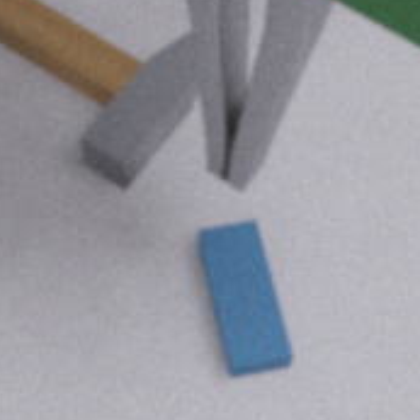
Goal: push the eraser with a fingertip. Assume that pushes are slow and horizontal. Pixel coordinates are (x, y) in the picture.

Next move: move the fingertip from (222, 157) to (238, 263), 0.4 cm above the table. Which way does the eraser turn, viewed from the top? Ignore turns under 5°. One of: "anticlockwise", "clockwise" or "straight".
straight
